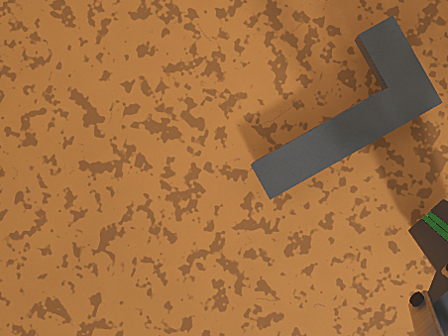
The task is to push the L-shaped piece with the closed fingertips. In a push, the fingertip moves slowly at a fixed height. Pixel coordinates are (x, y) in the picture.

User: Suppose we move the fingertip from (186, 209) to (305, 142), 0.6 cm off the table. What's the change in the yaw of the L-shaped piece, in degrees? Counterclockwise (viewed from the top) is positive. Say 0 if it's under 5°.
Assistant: 0
